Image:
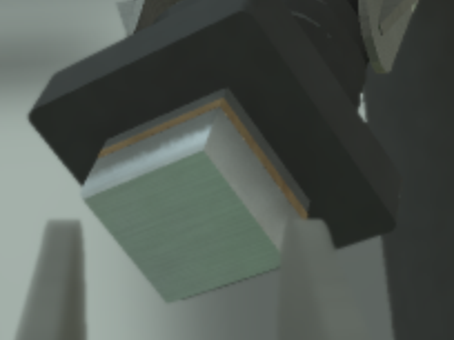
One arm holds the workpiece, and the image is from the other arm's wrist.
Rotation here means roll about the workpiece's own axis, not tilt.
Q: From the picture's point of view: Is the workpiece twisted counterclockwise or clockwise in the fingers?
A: counterclockwise
